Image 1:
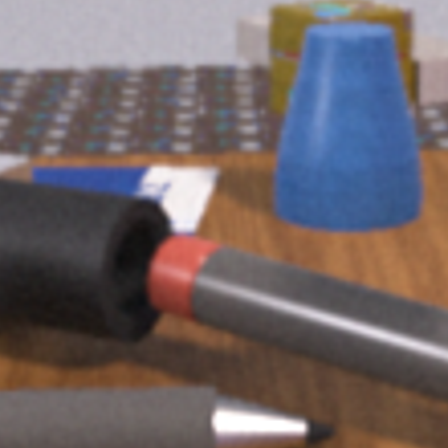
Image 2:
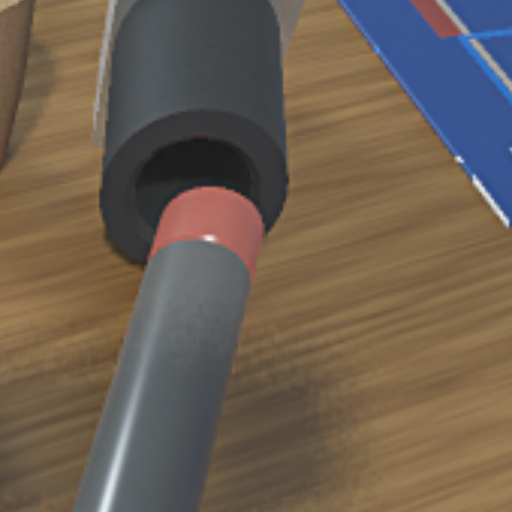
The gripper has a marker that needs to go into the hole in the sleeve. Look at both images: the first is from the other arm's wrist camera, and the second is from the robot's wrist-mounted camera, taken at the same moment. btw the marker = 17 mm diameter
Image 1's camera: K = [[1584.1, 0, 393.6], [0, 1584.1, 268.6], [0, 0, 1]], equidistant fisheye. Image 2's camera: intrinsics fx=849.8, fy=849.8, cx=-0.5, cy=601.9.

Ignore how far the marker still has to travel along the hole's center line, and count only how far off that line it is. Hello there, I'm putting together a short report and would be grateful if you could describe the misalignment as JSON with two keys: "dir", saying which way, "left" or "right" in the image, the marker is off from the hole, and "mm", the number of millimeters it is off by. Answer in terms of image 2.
{"dir": "right", "mm": 3.3}
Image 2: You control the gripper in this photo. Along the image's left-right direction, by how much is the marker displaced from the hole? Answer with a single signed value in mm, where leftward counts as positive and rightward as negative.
-3.3 mm
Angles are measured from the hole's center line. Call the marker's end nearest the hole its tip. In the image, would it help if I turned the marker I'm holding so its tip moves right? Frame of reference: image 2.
No
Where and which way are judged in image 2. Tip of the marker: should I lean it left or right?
Left.
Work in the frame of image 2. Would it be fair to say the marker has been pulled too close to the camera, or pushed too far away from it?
pushed
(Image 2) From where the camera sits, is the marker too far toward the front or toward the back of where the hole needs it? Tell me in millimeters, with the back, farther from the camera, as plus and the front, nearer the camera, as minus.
+1.6 mm
